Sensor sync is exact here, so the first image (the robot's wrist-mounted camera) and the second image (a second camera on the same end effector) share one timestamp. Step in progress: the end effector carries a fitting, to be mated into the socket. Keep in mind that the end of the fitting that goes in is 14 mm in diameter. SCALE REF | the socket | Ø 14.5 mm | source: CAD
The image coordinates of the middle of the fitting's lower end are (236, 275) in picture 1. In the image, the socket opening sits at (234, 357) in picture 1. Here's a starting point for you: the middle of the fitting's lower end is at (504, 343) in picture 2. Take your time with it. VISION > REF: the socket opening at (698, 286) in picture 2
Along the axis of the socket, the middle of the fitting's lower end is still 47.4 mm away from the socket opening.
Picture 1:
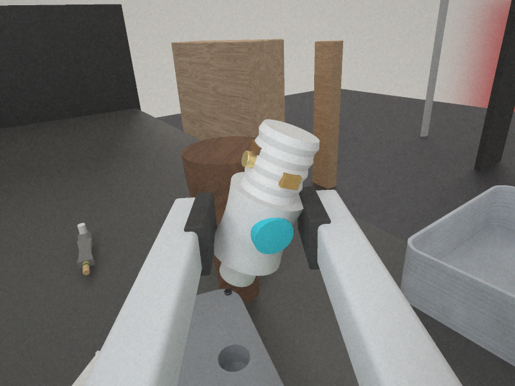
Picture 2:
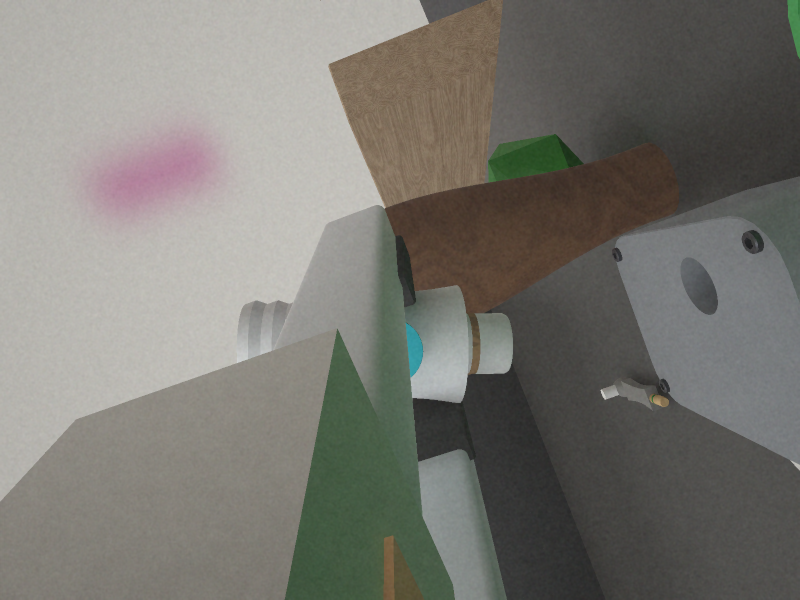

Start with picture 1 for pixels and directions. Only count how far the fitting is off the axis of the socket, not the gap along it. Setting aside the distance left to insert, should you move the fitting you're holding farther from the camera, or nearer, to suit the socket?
Farther
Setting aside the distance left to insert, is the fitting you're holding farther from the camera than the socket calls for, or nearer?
Nearer
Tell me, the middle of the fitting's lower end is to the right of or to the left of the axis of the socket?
right
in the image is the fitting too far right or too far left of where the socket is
too far right
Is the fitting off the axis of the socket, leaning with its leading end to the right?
no
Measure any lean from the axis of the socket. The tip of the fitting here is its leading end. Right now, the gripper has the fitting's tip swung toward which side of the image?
Left
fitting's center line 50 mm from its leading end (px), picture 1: (281, 157)
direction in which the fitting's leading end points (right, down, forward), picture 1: [-0.32, 0.87, 0.39]
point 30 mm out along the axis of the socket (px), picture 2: (576, 330)
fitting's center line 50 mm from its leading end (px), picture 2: (288, 345)
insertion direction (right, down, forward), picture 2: [0.94, -0.35, -0.06]
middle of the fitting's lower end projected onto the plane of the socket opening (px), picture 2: (701, 271)
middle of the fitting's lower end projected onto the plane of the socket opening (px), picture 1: (244, 361)
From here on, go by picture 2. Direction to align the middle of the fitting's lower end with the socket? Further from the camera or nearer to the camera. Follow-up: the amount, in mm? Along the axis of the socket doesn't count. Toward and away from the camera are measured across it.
further, 4.5 mm
